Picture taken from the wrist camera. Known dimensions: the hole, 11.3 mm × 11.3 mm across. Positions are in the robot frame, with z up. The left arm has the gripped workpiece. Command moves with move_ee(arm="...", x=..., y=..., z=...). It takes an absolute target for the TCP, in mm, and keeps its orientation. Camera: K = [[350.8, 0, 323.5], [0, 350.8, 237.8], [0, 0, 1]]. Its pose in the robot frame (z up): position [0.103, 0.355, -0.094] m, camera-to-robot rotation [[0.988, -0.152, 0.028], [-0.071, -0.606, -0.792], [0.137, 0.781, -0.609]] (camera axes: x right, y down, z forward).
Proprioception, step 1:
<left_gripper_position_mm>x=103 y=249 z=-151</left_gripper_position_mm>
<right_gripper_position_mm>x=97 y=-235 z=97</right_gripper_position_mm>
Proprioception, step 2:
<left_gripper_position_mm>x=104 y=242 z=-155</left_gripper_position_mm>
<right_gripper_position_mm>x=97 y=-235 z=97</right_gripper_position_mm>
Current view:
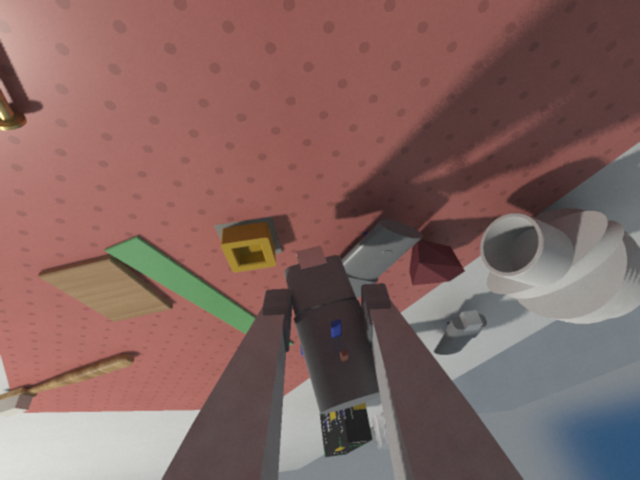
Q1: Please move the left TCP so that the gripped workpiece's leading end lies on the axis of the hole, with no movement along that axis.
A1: move_ee(arm="left", x=79, y=238, z=-155)
